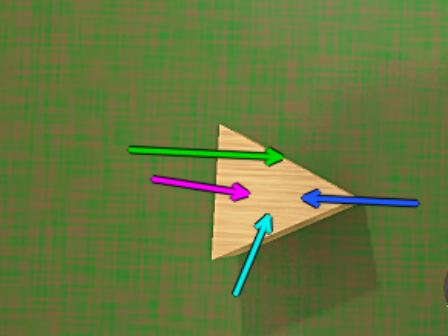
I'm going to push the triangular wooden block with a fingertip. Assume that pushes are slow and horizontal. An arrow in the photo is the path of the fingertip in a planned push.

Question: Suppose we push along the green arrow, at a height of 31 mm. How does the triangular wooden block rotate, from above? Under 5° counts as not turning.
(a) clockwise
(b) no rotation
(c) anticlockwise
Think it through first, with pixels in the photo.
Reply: The push goes from (130, 149) to (280, 157).
In the photo, it goes mostly right.
The center of mass is at (273, 195).
The push's line passes above the center of mass.
Pushing right, above the center of mass, turns it clockwise.
Answer: a
